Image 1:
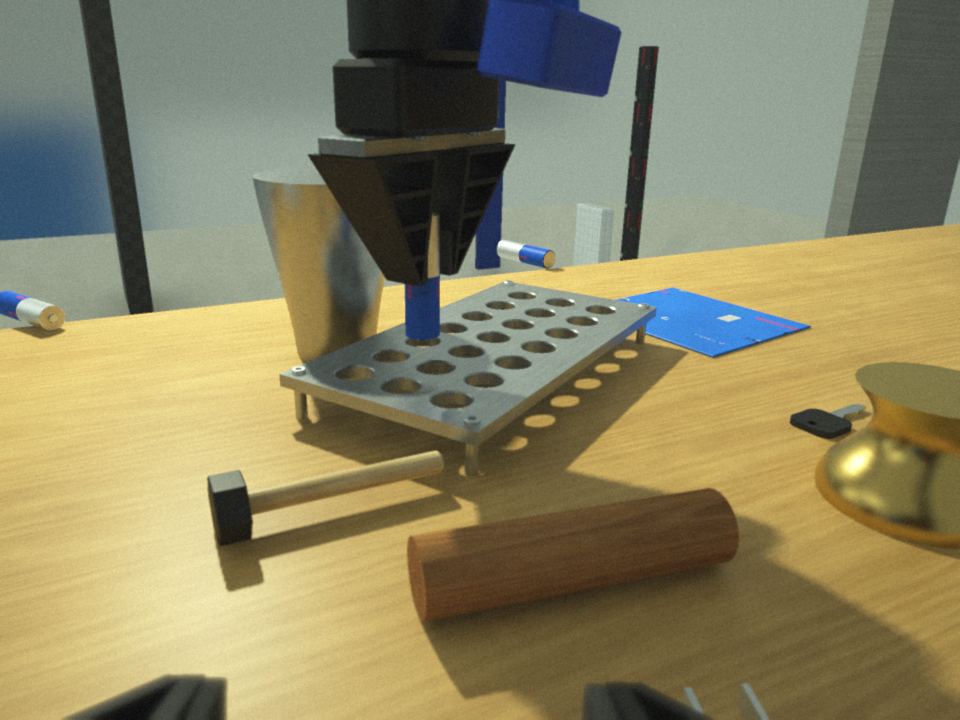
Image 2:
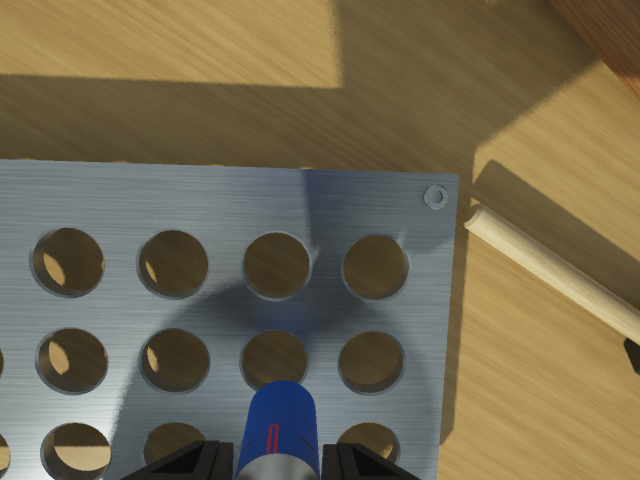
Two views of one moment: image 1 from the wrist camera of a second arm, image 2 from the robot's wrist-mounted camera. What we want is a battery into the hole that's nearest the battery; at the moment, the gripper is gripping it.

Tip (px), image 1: (422, 335)
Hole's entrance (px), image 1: (435, 367)
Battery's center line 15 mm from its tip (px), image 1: (422, 300)
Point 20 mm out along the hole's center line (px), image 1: (435, 321)
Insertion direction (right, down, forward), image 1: [-0.02, 0.94, 0.35]
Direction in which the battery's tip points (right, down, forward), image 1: [-0.01, 0.94, 0.34]
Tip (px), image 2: (282, 410)
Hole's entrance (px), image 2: (274, 362)
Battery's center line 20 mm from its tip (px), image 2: (278, 470)
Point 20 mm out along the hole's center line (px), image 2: (270, 403)
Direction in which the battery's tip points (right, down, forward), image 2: [-0.04, -0.16, 0.99]
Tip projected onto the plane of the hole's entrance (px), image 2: (283, 381)
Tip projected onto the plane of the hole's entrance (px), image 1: (423, 366)

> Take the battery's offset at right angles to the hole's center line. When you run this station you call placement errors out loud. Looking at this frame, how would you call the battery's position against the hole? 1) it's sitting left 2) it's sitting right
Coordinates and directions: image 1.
1

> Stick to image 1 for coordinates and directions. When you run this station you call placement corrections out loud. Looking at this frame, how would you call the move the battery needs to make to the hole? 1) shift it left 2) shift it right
2

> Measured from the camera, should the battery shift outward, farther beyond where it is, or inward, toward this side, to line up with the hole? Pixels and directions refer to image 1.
Inward

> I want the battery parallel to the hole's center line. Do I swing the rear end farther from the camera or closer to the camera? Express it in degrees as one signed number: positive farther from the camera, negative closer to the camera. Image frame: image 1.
-1

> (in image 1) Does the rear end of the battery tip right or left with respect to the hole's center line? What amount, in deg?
0°
